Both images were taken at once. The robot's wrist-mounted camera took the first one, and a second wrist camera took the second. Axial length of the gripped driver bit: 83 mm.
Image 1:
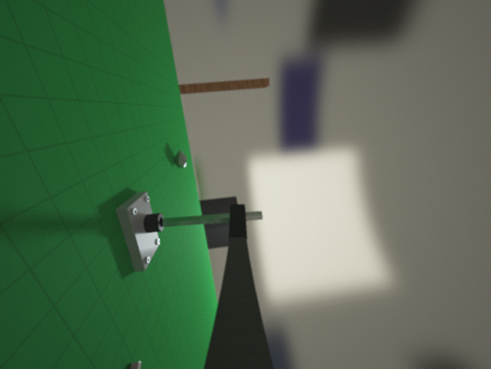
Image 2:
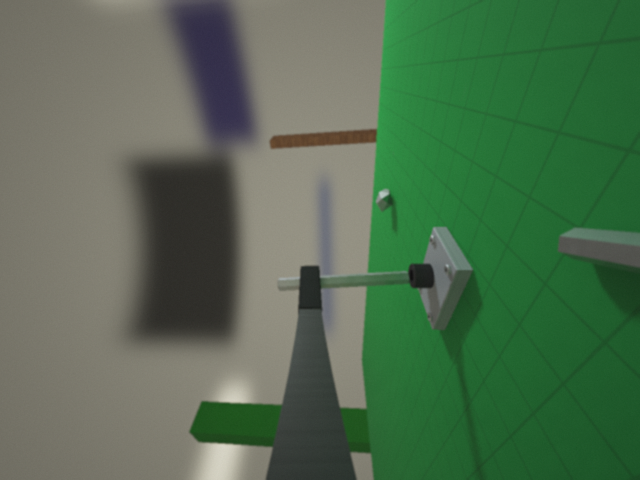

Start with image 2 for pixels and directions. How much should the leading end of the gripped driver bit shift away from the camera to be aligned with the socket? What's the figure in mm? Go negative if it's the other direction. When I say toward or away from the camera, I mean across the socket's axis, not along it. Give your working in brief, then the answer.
Image 2: tip at [407, 277], socket at [411, 275]
Image 1: tip at [164, 222], socket at [161, 222]
Let g be the gap along the axis, d the offset away from image 2's camera, and s the offset downward in image 2
s ≈ 1.0 mm
In image 2 it looks 2.3 mm out along the axis: 0.96 g + 0.28 d = 2.3
In image 1 it looks 0.7 mm across the axis (down is positive): -0.96 d - 0.28 s = 0.7
Solving: g = 2.7 mm, d = -1.0 mm
So: 1.0
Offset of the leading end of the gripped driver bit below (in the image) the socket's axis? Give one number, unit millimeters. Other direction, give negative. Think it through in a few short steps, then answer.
Tip at [407, 277], socket at [411, 275]
Gap along the axis ≈ 2.7 mm
Pushed straight in, it lands at [412, 277]
Its miss has a component of 1.5 px down in the image
Scale that way ≈ 1.59 px/mm
Offset = 1.5 / 1.59 = 0.9 mm
So: 0.9
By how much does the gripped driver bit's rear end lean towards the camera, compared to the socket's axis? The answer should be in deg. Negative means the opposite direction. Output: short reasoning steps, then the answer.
If it were straight, the gripped driver bit would be seen about 75° from end-on
It's seen about 71° from end-on
Its rear end leans 75 - 71 = 4° towards the camera, so its tip points away from the camera
So: 4
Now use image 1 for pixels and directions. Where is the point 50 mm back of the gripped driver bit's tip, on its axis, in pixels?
[223, 218]
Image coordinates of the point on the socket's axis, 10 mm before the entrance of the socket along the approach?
[173, 220]
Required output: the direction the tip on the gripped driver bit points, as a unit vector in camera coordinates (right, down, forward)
[-1.00, 0.08, 0.01]
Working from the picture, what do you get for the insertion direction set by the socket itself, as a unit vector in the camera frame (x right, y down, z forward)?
[-0.99, 0.11, -0.06]
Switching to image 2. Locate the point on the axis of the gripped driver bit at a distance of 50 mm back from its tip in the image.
[328, 281]
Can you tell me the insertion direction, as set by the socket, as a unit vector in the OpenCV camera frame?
[0.99, -0.02, -0.10]
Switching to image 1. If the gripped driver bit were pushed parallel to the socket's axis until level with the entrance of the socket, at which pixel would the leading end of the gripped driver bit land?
[160, 223]
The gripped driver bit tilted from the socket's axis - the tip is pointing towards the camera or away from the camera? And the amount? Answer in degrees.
Away, 4°
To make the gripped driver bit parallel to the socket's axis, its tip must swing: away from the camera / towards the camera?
Towards
